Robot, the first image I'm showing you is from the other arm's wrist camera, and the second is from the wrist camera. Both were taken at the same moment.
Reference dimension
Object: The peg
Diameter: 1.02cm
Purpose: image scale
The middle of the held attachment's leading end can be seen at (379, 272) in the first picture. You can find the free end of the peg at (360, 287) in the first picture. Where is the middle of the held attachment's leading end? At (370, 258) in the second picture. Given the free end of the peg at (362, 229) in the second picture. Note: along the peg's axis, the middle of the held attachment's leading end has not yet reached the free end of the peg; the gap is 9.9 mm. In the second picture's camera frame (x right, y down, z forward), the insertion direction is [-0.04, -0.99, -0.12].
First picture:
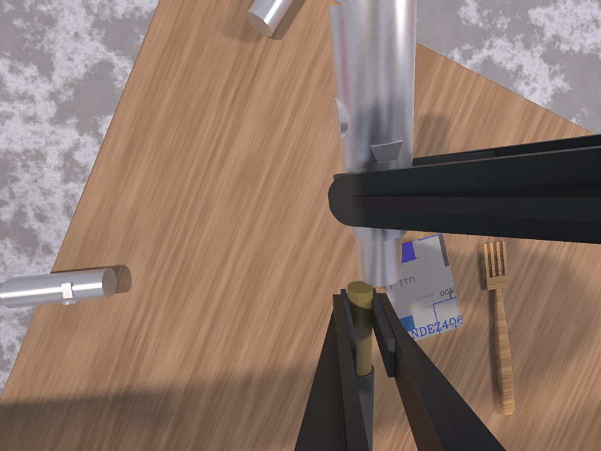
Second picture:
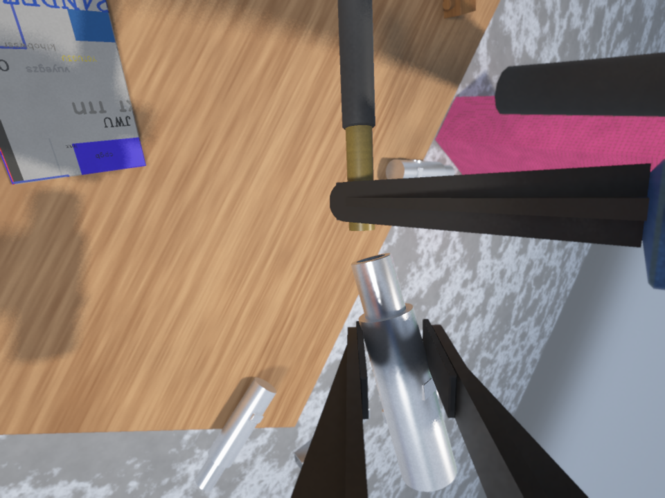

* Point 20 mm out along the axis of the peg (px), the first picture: (360, 239)
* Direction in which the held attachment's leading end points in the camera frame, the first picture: [0.15, 0.86, 0.49]
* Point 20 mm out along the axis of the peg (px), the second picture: (363, 279)
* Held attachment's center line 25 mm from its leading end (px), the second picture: (388, 323)
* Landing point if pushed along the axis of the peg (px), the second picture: (369, 231)
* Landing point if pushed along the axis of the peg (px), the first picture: (378, 296)
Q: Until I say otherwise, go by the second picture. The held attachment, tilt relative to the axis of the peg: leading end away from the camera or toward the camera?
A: Away
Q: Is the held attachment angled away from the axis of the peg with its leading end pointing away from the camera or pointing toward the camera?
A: Away
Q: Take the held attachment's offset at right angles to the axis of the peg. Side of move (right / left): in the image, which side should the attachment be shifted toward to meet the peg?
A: Left
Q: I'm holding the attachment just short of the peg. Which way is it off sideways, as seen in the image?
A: Right.
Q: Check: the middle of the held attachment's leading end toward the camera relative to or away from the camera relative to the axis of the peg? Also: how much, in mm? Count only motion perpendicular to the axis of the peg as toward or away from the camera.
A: 9.2 mm toward
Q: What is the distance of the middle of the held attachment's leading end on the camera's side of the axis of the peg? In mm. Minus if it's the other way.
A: +9.2
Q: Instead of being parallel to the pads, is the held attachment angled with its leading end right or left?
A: Left
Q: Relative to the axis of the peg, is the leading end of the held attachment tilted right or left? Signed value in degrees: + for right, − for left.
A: -13
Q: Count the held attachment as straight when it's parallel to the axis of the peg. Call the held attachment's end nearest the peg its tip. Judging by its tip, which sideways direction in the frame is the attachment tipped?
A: Left
